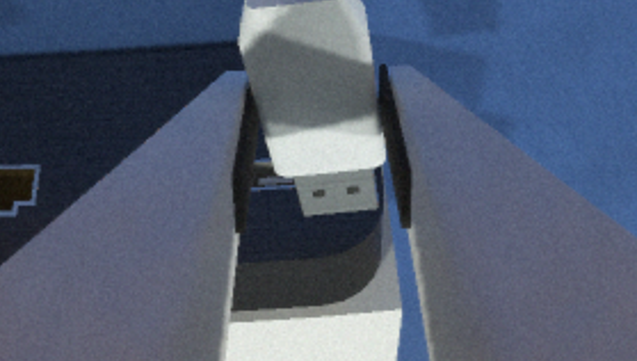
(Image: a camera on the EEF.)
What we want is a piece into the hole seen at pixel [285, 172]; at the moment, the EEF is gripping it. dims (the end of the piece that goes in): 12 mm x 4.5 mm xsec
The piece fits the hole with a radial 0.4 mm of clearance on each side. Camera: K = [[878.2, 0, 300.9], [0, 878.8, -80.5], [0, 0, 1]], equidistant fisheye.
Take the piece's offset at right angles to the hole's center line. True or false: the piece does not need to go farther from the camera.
False

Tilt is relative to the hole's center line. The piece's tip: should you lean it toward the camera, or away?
away

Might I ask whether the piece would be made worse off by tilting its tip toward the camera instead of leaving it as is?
Yes

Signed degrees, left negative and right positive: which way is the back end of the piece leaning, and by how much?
-5.9°

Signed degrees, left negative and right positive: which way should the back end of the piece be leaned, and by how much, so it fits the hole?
+5.9°

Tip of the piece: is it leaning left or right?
Right.

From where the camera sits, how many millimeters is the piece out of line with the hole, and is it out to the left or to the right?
9 mm, to the right

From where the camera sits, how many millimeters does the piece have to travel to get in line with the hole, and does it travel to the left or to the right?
9 mm, to the left

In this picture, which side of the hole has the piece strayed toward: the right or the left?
It has strayed toward the right.
